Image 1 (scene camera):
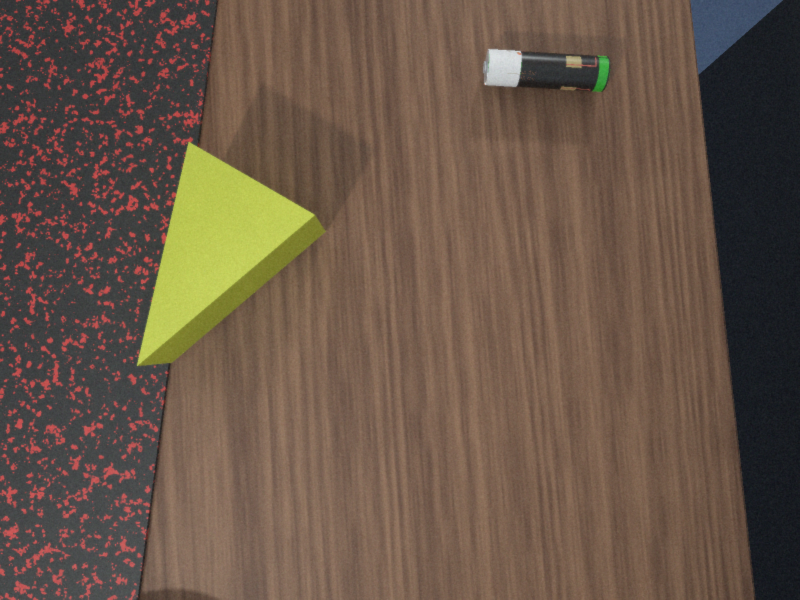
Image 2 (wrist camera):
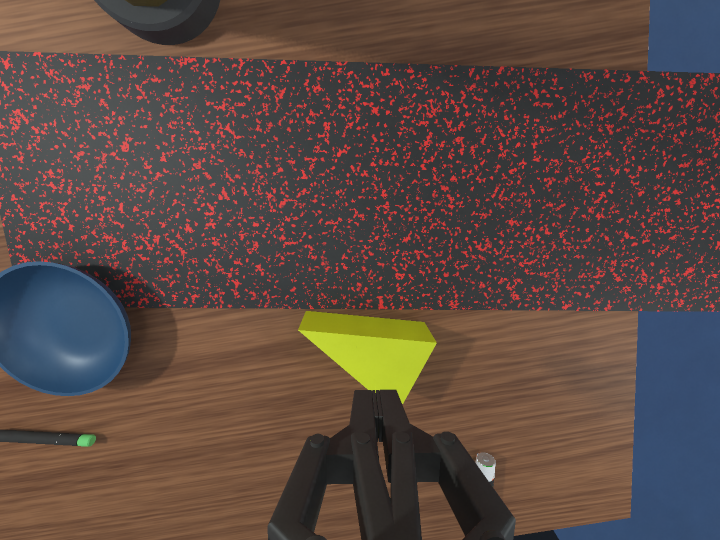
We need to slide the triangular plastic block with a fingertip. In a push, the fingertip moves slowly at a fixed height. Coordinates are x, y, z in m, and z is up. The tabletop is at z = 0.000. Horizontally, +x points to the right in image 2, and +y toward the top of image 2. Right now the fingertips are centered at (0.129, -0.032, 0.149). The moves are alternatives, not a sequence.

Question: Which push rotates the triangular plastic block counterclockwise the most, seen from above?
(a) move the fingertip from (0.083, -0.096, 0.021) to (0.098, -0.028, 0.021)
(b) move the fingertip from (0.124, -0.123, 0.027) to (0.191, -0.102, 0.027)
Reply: (b)
